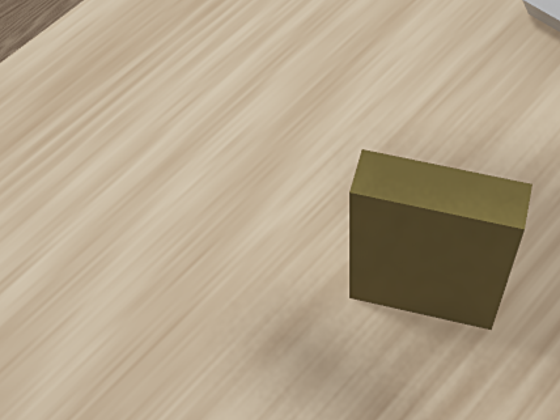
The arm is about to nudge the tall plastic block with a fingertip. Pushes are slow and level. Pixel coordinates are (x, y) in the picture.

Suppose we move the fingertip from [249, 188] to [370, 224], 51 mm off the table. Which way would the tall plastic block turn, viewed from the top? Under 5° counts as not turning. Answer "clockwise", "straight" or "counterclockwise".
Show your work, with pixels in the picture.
In the picture, it goes mostly right.
The center of mass is at [431, 246]. Projected to the push's height, it's at [432, 242].
The push's line passes through the center of mass.
Pushing right, through the center of mass, slides it with almost no turn.
Answer: straight
